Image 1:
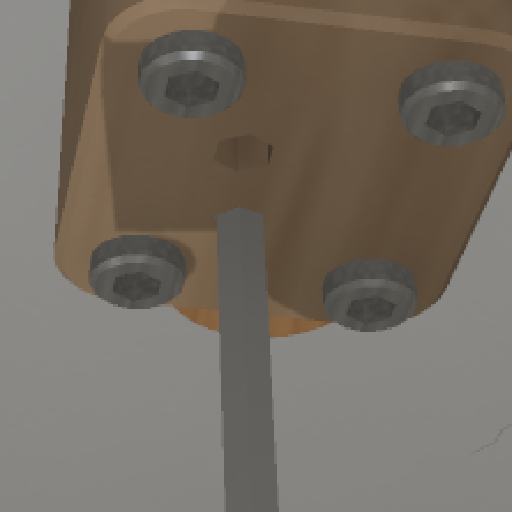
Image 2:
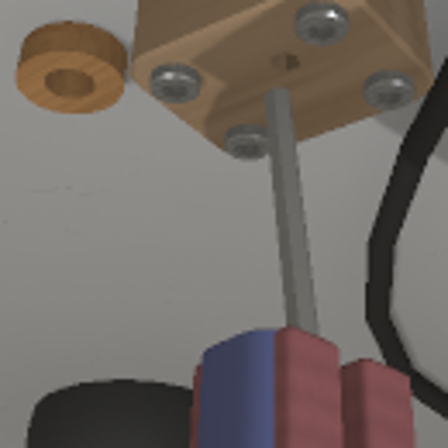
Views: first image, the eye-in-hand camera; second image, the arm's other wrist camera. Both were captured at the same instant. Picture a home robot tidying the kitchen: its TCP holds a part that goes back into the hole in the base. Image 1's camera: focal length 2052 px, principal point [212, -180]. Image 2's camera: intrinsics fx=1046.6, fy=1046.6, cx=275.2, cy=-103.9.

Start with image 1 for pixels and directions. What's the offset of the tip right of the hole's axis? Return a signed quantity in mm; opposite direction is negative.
-0.3
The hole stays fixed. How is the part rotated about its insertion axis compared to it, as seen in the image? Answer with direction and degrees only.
counterclockwise 12 degrees
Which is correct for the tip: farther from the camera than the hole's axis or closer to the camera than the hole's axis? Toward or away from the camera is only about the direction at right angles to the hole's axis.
farther
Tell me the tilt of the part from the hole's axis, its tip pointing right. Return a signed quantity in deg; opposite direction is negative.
-1
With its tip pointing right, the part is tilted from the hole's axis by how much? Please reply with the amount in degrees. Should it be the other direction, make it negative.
-1
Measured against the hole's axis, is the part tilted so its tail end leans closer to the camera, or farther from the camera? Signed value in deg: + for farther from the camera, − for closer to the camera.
-6
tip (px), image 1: [239, 221]
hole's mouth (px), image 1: [243, 153]
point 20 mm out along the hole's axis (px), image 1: [247, 449]
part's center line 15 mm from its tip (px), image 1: [248, 433]
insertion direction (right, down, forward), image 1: [0.00, -0.70, 0.71]
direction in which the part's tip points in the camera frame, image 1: [-0.02, -0.63, 0.78]
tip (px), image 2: [276, 94]
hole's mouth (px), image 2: [284, 61]
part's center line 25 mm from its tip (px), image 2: [298, 293]
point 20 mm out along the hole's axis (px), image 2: [285, 213]
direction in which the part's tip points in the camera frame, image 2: [-0.09, -0.66, 0.75]
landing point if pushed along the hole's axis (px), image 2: [276, 64]
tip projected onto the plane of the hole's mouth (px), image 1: [239, 163]
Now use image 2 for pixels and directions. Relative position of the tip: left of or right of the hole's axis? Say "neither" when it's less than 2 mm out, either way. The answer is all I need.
neither
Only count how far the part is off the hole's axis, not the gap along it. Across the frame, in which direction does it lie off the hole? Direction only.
left
